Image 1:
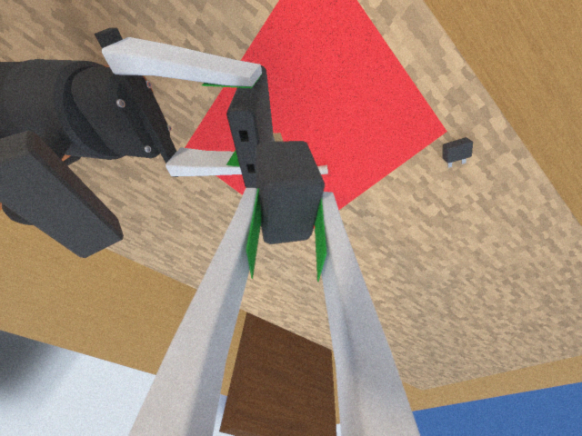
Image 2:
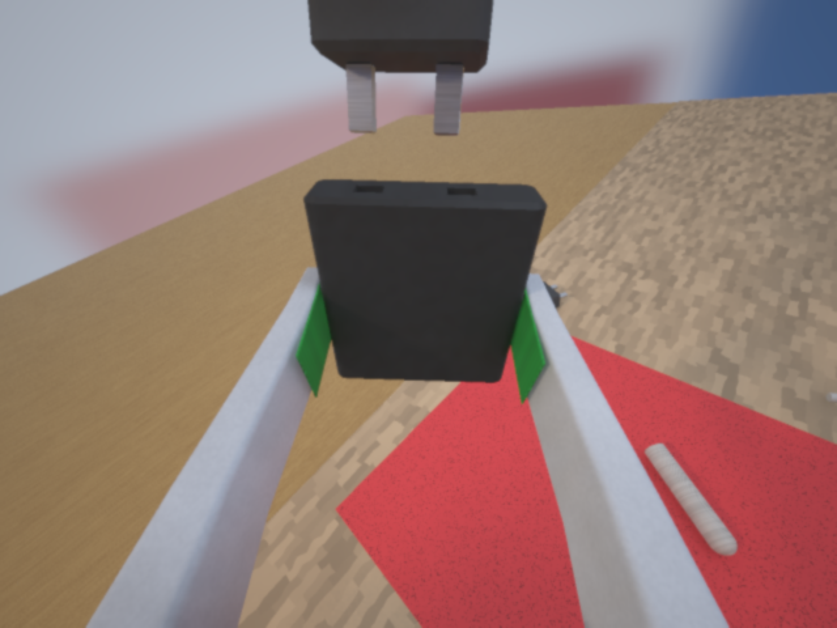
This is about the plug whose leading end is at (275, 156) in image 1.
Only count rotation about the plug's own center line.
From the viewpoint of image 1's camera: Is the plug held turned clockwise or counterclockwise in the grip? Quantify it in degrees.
clockwise, 3°
